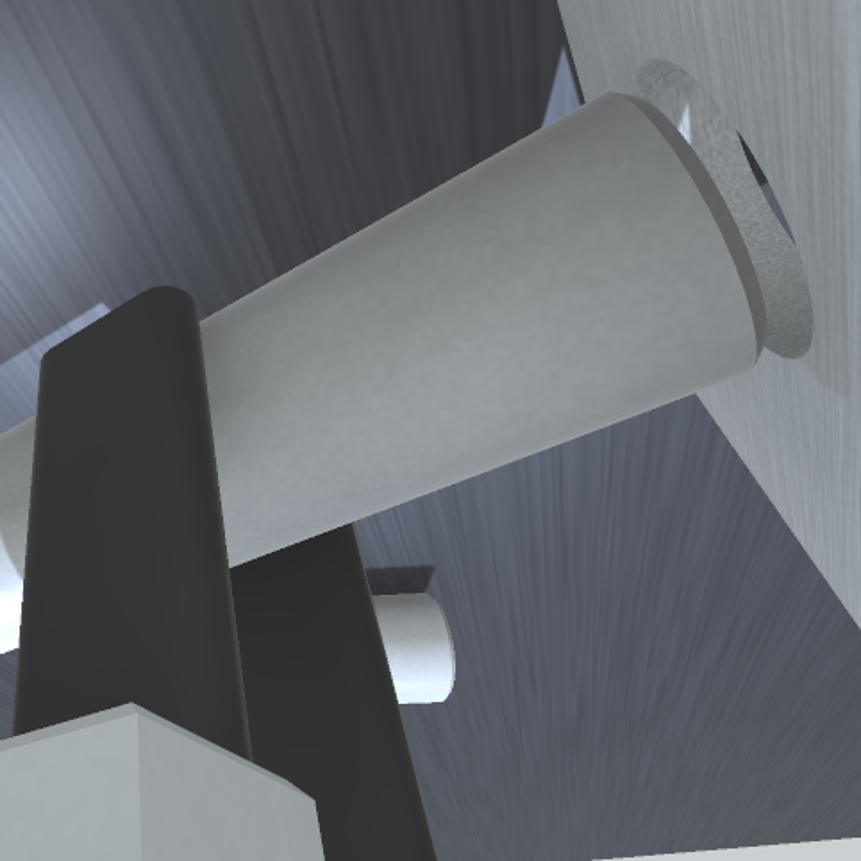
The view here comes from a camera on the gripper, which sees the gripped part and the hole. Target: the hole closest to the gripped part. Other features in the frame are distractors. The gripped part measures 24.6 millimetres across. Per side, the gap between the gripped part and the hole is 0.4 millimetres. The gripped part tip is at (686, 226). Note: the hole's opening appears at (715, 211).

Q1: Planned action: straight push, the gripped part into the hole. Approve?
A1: Yes. It's lined up and straight, so slide it straight in.

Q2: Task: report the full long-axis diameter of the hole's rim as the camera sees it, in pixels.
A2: 334

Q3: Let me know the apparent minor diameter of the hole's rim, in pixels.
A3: 101

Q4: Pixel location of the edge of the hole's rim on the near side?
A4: (770, 185)

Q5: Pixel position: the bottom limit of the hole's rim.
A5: (790, 359)

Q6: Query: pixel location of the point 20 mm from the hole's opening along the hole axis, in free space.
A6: (454, 333)

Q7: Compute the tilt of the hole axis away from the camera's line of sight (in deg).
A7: 77

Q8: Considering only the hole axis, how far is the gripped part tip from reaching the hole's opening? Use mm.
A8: 2.0 mm

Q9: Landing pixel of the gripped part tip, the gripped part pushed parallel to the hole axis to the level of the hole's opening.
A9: (716, 212)

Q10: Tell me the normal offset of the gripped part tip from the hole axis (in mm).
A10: 0.2
